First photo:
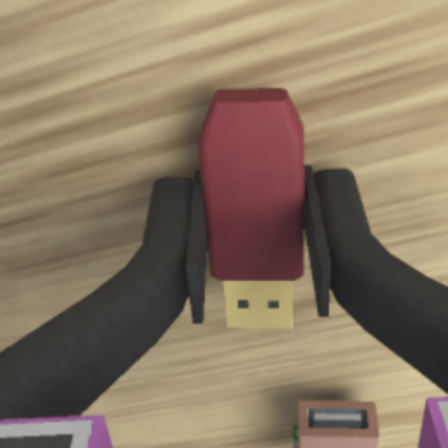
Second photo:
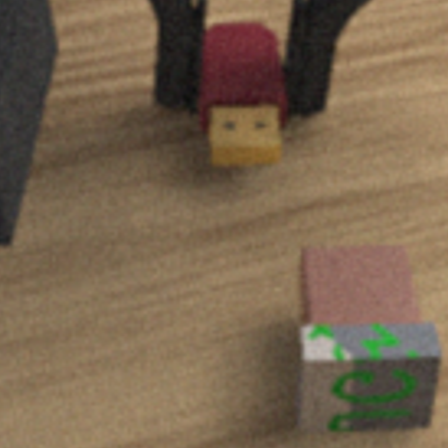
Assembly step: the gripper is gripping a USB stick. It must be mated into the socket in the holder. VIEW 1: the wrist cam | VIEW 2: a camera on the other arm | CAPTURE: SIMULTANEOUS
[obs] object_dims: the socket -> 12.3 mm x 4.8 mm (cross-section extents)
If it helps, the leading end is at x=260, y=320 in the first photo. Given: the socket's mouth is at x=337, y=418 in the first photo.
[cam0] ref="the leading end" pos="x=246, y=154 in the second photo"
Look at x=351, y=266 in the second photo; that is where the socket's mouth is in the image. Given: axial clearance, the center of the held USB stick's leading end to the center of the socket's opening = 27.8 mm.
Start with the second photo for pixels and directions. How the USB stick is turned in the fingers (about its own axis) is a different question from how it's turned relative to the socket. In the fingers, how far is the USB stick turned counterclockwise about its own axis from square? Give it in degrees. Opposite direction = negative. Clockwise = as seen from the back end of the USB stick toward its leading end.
-5

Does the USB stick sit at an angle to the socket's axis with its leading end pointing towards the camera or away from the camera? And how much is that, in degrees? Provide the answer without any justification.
towards, 5°

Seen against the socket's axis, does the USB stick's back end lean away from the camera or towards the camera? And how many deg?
away, 5°

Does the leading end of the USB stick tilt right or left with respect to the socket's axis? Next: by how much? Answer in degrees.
right, 1°

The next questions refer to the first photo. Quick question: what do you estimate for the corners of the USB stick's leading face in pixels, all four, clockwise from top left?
x=228, y=312, x=293, y=312, x=292, y=329, x=226, y=328

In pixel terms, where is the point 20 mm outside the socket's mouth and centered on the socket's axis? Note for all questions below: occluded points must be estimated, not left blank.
x=341, y=353

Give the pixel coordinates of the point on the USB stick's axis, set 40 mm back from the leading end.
x=251, y=116

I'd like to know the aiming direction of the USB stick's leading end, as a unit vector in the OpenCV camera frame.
[0.03, 0.86, 0.51]

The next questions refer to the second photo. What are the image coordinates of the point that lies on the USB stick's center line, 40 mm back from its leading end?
x=238, y=41

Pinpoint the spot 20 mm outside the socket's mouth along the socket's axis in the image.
x=338, y=180

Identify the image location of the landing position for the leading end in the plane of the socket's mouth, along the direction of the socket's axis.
x=253, y=272

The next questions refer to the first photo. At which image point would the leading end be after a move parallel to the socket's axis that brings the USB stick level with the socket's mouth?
x=265, y=414
